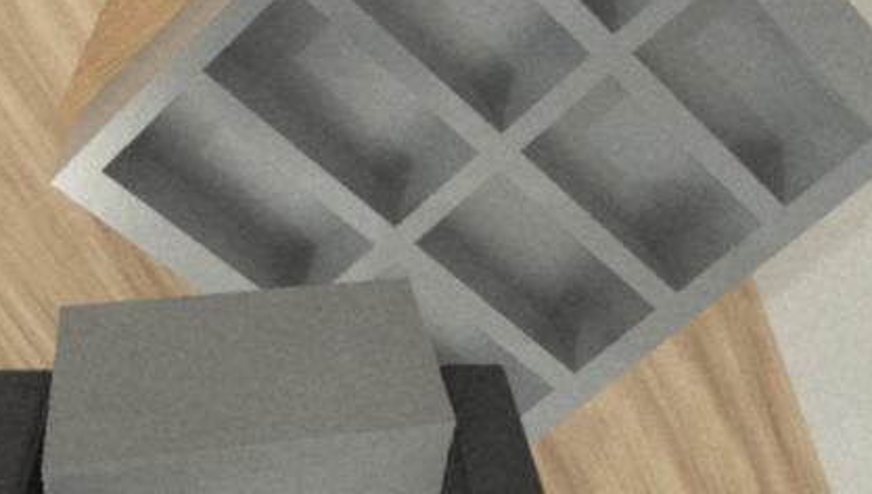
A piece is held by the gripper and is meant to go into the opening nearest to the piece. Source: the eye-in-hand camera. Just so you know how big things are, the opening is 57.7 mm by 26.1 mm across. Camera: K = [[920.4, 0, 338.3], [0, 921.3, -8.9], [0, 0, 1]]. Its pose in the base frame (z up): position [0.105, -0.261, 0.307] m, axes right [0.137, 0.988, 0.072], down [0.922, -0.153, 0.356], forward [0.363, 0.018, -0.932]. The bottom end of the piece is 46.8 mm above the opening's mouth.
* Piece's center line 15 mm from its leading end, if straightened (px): (236, 410)
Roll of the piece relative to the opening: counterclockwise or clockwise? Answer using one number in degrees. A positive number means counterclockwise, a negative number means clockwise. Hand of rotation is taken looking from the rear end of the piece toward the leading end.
41.6
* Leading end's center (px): (238, 342)
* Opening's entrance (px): (242, 209)
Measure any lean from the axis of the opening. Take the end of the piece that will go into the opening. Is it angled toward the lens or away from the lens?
Toward the lens
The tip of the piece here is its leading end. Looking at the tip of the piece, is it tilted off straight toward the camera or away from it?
Toward
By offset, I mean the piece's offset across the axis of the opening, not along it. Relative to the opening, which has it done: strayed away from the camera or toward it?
toward
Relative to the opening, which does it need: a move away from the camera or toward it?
away
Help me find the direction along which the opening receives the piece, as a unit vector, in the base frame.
[0.00, 0.00, -1.00]
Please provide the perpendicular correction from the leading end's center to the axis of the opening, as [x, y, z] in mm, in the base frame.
[4.8, -1.5, 0.0]
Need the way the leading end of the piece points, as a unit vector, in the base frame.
[-0.14, -0.09, -0.99]
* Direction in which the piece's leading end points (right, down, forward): [-0.18, -0.47, 0.87]
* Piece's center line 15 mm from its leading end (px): (246, 418)
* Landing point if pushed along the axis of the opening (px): (245, 189)
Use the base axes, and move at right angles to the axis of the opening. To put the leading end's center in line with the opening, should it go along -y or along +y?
-y
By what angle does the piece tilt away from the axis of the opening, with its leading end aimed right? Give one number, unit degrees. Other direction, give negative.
-6.5
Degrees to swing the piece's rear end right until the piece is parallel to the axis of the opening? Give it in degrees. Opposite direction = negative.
-6.5
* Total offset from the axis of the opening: 5 mm
